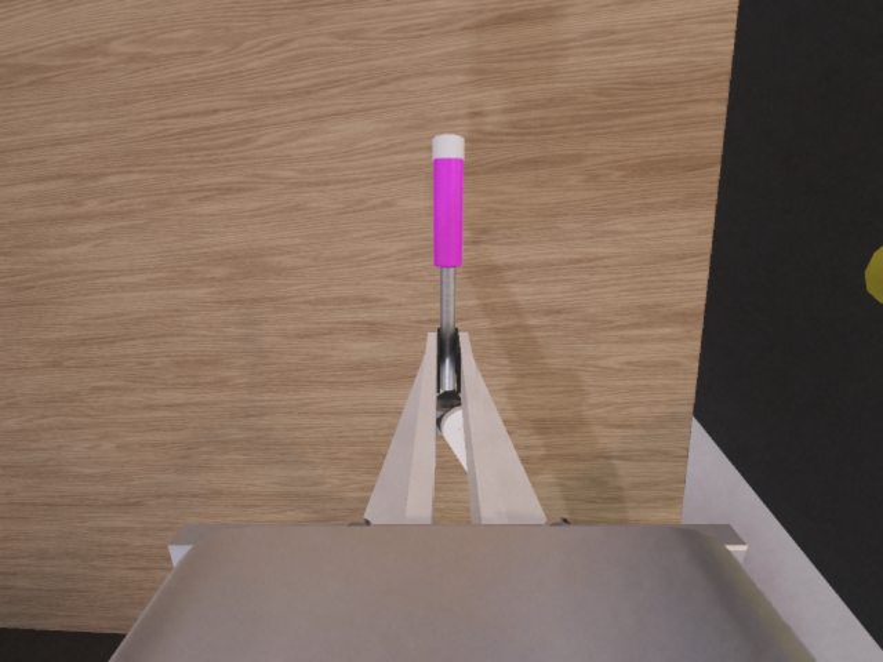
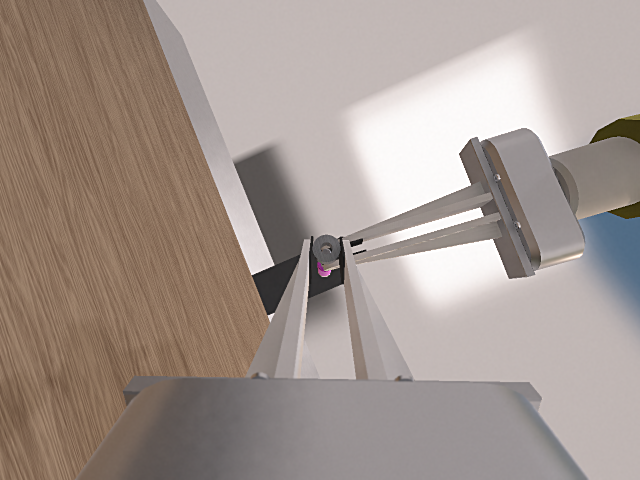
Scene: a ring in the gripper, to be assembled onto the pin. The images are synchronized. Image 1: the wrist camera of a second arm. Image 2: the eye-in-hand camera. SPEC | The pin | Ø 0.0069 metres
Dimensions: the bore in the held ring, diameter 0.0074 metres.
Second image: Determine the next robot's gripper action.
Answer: It's lined up and straight, so push it straight on.
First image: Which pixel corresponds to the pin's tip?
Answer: (447, 388)
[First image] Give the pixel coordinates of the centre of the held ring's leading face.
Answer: (447, 405)
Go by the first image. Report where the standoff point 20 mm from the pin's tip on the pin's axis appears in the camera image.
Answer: (447, 428)
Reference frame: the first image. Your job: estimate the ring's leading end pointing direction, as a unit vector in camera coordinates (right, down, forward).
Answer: [0.00, -0.97, -0.23]
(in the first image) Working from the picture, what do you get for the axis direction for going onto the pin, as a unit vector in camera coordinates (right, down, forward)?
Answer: [0.00, -0.97, -0.23]
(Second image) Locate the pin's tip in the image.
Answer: (326, 253)
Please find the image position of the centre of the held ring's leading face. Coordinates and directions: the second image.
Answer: (326, 251)
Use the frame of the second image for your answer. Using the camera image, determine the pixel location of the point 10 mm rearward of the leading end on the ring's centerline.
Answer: (326, 248)
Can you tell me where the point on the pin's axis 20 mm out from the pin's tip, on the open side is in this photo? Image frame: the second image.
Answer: (326, 248)
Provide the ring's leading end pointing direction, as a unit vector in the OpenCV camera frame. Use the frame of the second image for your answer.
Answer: [0.00, 0.20, 0.98]
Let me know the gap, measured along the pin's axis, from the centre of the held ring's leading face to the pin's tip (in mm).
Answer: 8.3
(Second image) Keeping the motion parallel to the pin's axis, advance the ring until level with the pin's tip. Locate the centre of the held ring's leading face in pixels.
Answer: (326, 253)
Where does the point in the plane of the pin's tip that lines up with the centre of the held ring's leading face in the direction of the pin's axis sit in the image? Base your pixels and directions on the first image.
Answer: (447, 388)
